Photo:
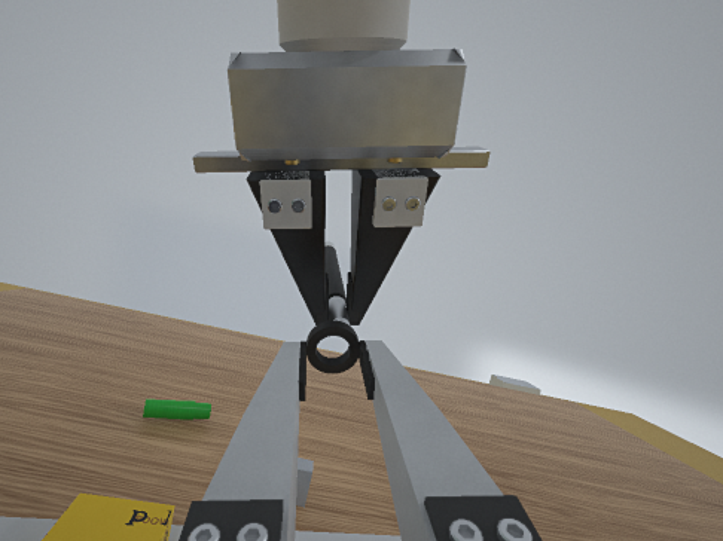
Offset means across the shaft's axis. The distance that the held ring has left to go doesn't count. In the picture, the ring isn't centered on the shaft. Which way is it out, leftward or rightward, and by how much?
Leftward, 4 mm
